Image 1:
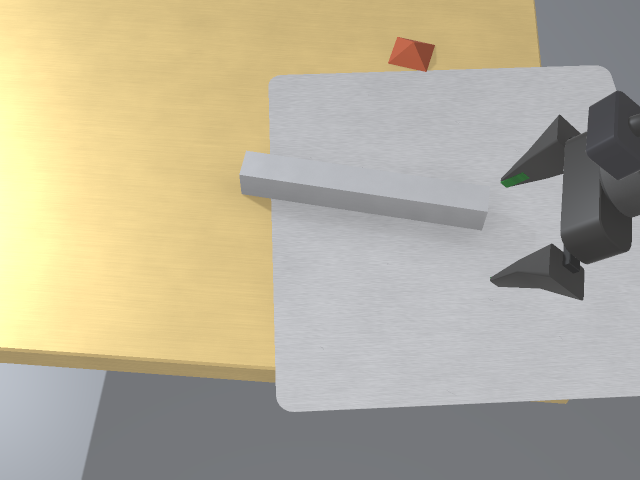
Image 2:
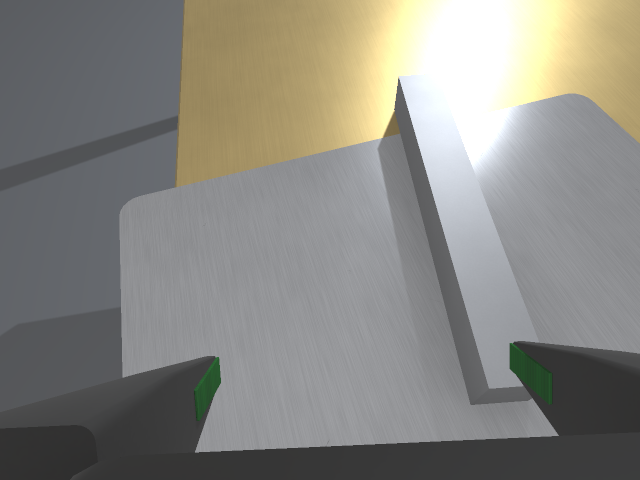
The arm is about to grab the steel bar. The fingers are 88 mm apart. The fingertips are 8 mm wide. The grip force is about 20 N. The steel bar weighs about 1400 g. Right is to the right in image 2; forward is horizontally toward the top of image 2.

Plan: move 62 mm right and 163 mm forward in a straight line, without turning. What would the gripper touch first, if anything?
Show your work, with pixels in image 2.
Path of the gripper's tip: (364, 362) to (463, 53)
Height above the table: 82 mm to 82 mm
Nothing is in the way.
Answer: Nothing
